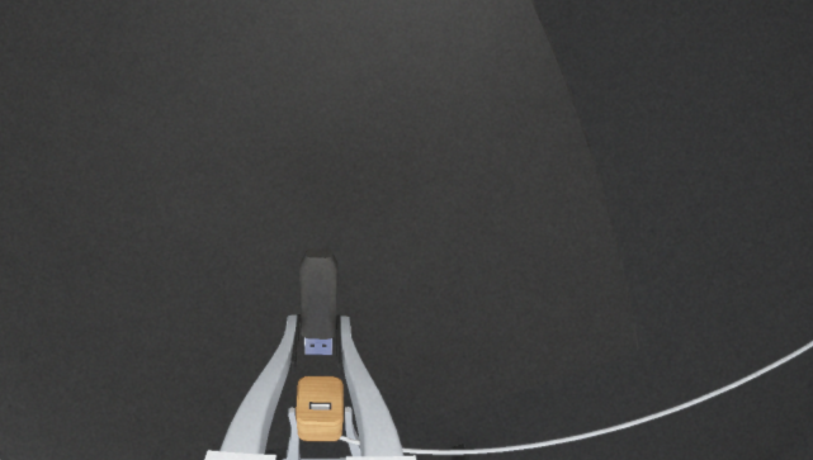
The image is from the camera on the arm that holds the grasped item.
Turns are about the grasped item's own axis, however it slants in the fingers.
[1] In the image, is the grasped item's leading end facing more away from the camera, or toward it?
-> Away
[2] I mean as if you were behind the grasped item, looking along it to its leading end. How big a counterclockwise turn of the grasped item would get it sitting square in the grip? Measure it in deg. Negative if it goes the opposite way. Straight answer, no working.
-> 0
